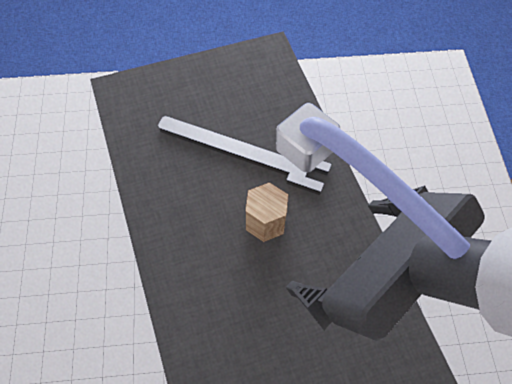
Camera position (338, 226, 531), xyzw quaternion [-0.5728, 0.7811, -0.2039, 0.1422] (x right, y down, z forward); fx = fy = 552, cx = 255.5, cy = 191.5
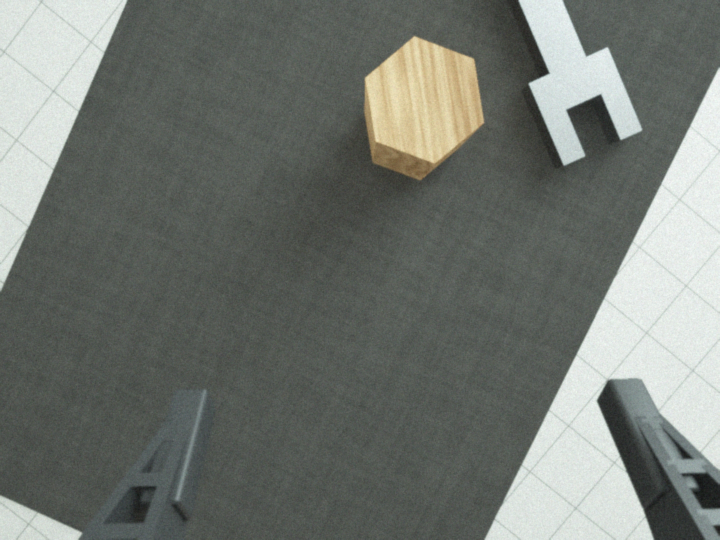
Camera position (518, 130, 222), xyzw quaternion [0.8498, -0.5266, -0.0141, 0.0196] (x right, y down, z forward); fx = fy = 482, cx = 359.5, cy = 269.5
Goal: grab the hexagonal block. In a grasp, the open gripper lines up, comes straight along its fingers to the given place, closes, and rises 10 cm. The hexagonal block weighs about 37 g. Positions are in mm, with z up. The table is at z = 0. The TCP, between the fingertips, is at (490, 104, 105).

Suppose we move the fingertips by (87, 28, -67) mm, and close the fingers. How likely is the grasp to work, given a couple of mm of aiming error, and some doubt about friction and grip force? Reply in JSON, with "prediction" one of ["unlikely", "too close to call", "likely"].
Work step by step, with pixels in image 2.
Open fingertips: (299, 104) and (553, 97)
Their height above the table: 39 mm
Way in: clear.
The fingers overlap it by 11 mm from their tips.
Width at the pads: 41 mm
Once gripped, the pads press on it about 10° from head-on.
Weight: about 37 g
Center of mass: (417, 116)
The pads can hold that.
Answer: {"prediction": "likely"}

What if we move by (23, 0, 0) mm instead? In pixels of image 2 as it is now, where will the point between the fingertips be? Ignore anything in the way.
(448, 310)

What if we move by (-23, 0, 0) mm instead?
(363, 478)

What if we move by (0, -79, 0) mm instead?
(691, 534)

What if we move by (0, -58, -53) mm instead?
(538, 420)
